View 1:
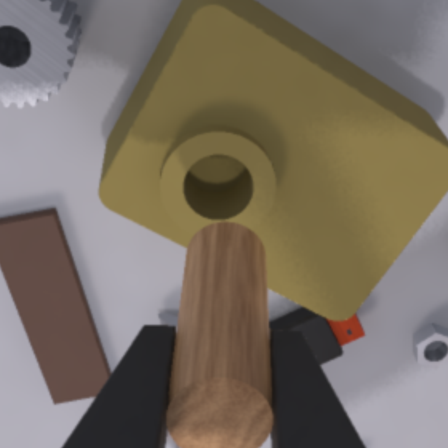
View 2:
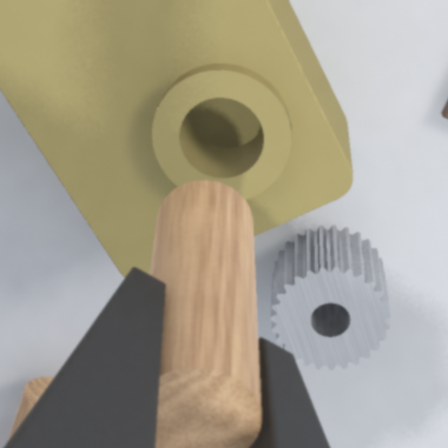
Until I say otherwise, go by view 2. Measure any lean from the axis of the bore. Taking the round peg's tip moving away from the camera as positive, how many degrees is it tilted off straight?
-2°
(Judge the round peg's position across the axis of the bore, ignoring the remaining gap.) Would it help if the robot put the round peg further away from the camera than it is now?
No
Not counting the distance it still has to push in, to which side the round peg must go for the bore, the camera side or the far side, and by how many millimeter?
To the camera side, 1 mm.
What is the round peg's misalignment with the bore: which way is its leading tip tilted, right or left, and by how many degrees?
Left, 4 degrees
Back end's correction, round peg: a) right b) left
b
